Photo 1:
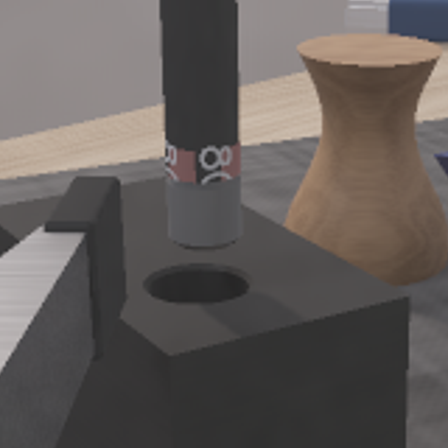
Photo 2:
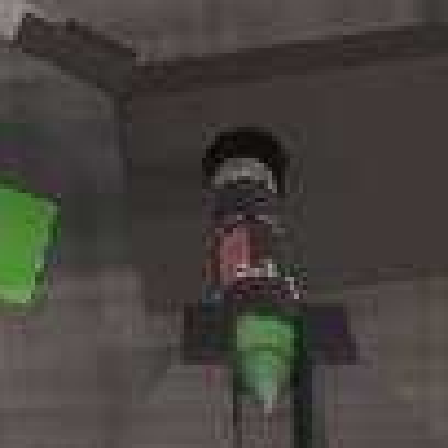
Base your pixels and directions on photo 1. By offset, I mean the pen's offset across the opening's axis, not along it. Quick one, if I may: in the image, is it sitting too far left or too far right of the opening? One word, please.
right
